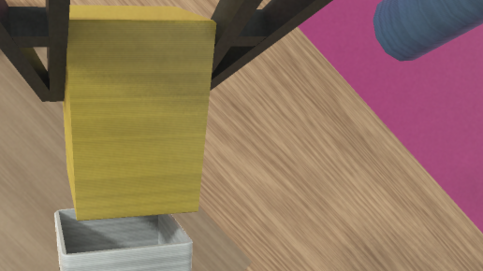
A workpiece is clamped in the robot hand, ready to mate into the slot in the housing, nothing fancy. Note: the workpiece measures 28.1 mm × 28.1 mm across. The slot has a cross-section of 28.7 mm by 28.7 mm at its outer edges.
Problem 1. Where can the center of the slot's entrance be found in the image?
x=118, y=224
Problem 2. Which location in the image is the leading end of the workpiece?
x=127, y=191
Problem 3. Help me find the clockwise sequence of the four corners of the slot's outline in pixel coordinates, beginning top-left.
x=58, y=210, x=158, y=202, x=188, y=241, x=66, y=254
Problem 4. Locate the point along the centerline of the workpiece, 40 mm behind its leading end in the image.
x=129, y=14
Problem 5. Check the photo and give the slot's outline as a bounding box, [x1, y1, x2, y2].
[58, 202, 188, 254]
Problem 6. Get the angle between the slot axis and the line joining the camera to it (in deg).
67.9 degrees
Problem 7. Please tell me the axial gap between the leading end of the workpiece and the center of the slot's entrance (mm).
8.7 mm
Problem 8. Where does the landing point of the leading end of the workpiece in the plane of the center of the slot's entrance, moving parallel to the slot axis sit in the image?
x=128, y=223
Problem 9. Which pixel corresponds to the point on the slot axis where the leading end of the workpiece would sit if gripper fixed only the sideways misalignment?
x=117, y=192
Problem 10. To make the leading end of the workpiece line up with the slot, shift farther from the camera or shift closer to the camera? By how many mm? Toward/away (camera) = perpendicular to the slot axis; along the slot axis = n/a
closer, 0.7 mm
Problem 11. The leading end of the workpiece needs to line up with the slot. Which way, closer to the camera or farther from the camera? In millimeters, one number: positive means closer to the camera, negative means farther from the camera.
0.7
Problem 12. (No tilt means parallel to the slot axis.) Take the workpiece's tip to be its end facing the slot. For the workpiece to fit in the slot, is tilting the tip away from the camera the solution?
No
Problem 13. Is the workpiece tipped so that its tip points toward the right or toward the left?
Its tip points toward the left.
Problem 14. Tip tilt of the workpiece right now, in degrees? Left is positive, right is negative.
+1.7°
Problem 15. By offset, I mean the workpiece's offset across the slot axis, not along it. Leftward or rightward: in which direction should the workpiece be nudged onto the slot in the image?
Leftward
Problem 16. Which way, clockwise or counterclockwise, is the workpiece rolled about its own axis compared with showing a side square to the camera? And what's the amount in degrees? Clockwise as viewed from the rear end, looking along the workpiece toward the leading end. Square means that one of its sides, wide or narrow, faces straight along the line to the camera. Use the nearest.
counterclockwise, 10.6 degrees
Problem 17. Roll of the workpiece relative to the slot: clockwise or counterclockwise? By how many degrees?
clockwise, 0.8 degrees
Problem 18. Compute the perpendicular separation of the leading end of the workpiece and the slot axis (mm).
2.8 mm
